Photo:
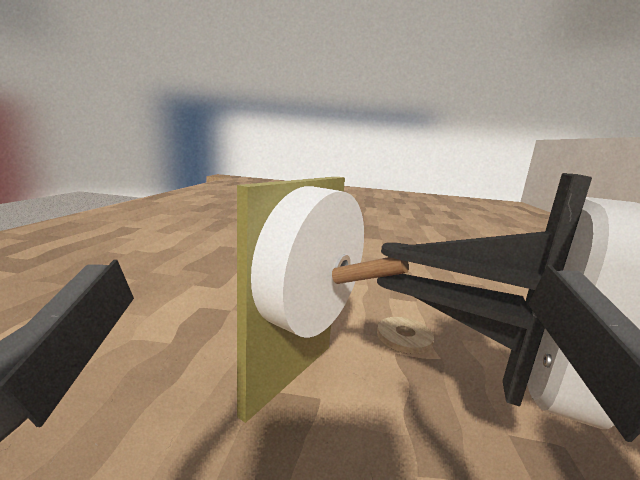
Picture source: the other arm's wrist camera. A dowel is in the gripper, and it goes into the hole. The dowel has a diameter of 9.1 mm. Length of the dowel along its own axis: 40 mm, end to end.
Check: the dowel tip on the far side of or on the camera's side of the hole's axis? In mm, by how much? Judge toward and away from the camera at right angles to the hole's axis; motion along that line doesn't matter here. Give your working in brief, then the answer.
Tip at (336, 275), hole at (343, 269)
Gap along the axis ≈ 2.1 mm
Pushed straight in, it lands at (333, 274)
Its miss has a component of 8.1 px towards the camera
Scale that way ≈ 0.78 px/mm
Offset = 8.1 / 0.78 = 10.4 mm
Answer: 10.4 mm to the camera's side
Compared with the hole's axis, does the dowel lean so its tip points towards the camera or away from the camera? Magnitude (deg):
11° away
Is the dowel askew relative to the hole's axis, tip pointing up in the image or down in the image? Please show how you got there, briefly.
Tip at (336, 275)
30 mm back along its center line: (386, 266)
If it were straight, that would be at (388, 292)
The difference has a component of 23.5 px up in the image
At about 2.01 px/mm, that's 23.5 / 2.01 = 11.7 mm
Its tail end leans asin(11.7 / 30) = 23° that way, so its tip points down in the image
Answer: Down
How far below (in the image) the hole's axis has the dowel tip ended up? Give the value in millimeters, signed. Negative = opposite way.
4.7
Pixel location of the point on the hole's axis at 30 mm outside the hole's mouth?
(392, 284)
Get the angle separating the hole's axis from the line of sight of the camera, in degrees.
65
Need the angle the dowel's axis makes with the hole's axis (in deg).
25
